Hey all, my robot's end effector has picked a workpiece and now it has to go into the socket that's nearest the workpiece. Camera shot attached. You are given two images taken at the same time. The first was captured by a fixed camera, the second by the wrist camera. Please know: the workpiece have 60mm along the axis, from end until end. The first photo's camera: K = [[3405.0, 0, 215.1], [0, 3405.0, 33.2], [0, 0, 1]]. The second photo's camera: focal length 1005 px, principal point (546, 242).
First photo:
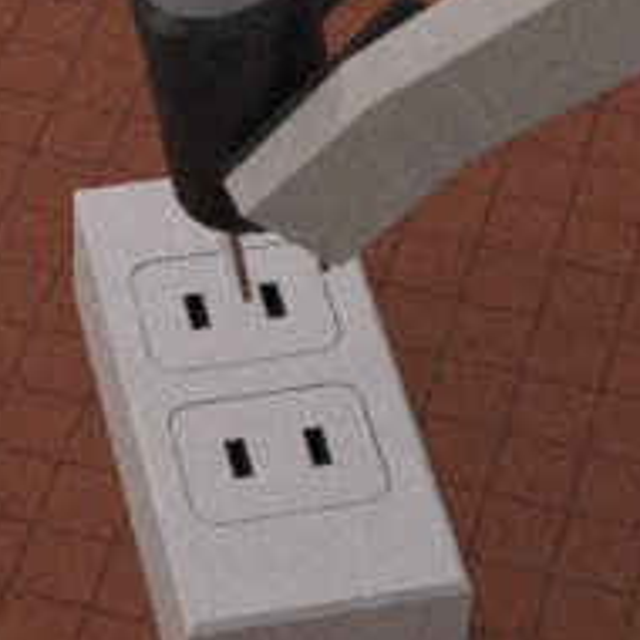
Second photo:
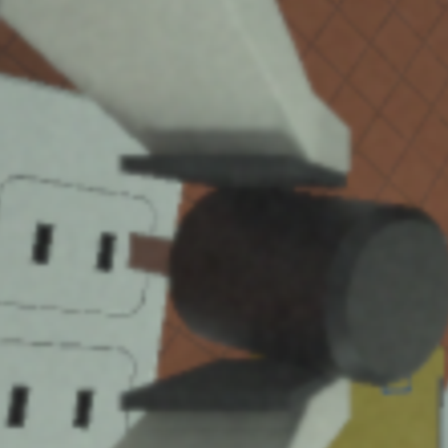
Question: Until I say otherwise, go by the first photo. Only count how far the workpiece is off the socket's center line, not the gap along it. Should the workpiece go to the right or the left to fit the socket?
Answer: It should go to the right.

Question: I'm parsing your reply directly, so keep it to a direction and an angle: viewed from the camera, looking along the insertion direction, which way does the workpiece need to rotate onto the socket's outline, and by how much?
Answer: clockwise 8.2°

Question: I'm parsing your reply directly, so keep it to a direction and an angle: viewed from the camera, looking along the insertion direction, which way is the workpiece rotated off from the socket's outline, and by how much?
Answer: counterclockwise 8.2°

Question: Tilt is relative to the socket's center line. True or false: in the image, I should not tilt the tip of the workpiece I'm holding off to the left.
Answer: False

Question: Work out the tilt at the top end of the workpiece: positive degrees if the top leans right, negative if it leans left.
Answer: -10.6°

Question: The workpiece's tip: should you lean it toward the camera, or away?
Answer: away

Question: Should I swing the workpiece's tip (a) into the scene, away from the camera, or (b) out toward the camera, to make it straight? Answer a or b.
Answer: a
